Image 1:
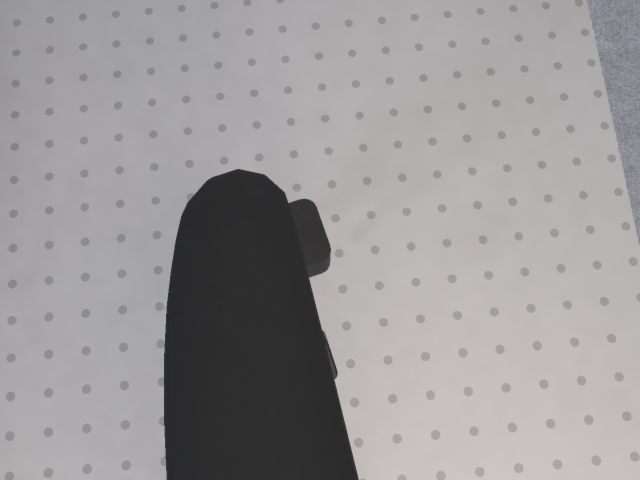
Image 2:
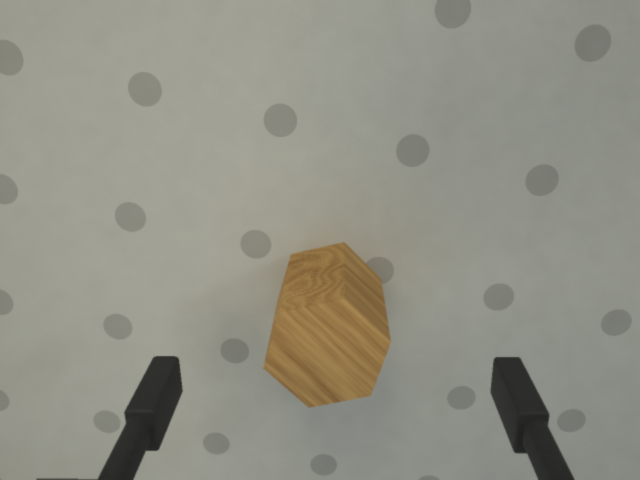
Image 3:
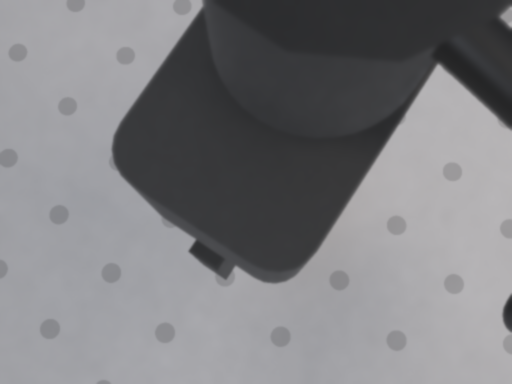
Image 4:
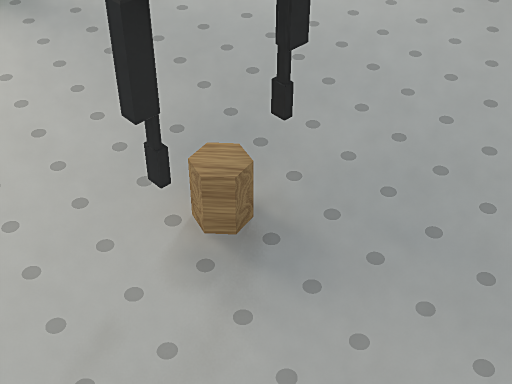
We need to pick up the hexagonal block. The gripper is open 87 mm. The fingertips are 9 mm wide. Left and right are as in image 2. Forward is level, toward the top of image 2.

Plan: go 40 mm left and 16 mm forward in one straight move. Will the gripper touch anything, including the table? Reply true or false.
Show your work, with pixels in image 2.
Path of the gripper's tip: [335, 374] to [189, 322]
Height above the table: 53 mm to 53 mm
Nothing is in the way.
Answer: false
